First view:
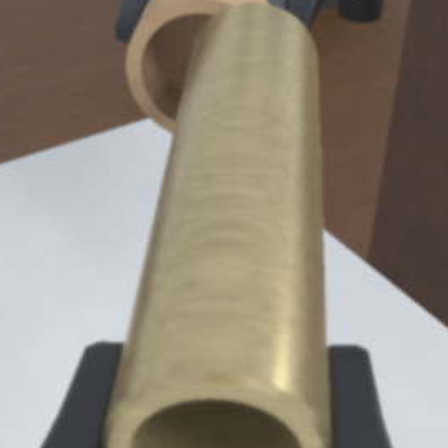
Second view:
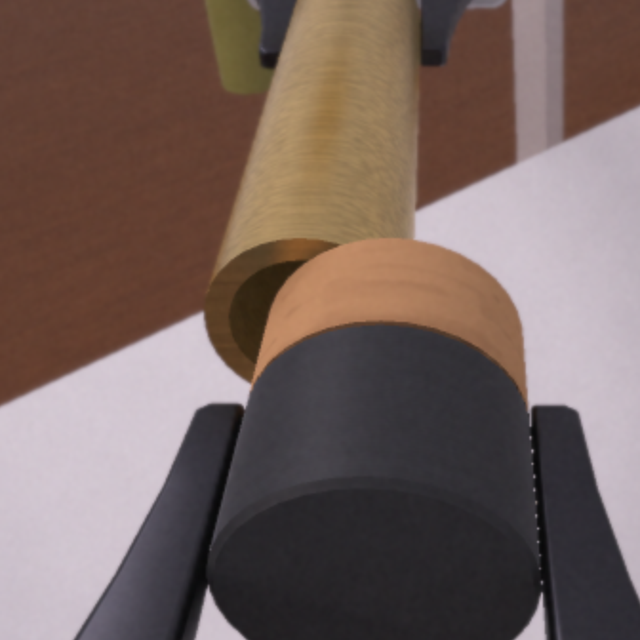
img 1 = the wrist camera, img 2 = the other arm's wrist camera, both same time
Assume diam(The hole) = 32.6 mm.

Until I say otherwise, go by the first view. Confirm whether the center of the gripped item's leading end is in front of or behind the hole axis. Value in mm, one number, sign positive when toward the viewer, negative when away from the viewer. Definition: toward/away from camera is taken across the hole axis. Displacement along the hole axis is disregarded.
+6.4

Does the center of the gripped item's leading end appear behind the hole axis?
no

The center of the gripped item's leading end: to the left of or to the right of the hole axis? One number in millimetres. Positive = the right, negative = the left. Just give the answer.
+12.3

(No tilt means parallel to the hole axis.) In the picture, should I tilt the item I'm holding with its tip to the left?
No

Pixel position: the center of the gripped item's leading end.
(254,64)

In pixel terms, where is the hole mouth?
(203,74)

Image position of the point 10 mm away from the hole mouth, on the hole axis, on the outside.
(198,91)

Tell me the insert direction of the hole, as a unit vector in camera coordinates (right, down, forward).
[0.04, -0.63, 0.78]

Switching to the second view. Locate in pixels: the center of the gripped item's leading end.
(308,325)

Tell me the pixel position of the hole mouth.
(395,344)

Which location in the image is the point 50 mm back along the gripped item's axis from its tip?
(334,167)

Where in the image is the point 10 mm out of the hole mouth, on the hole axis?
(398,305)

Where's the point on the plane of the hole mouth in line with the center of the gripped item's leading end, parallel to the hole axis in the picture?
(308,327)

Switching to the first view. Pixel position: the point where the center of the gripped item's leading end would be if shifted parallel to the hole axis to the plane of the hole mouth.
(254,63)
